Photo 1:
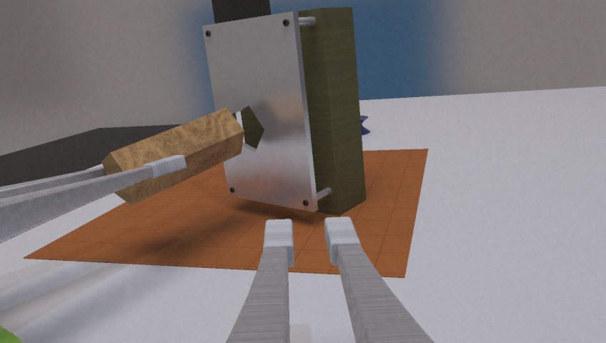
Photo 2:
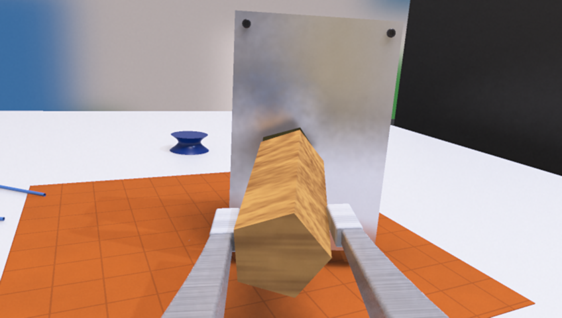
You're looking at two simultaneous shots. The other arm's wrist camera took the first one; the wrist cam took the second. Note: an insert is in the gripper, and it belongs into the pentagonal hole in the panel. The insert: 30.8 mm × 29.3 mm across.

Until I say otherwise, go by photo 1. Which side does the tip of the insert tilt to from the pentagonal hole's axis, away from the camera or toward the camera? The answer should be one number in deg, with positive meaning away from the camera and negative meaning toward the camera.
-7.4
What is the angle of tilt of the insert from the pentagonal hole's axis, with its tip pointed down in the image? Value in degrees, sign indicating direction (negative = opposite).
-6.3
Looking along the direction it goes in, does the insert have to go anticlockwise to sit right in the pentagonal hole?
No
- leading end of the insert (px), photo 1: (229, 130)
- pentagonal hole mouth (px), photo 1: (246, 129)
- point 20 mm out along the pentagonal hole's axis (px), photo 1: (223, 135)
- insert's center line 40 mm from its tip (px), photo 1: (175, 153)
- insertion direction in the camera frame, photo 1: [0.62, -0.27, 0.73]
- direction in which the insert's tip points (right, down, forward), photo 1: [0.68, -0.39, 0.62]
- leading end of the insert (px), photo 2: (289, 161)
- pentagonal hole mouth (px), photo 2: (288, 157)
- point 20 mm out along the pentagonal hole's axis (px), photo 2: (290, 167)
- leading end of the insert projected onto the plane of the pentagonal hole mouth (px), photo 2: (287, 153)
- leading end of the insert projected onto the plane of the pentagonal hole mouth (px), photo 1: (245, 126)
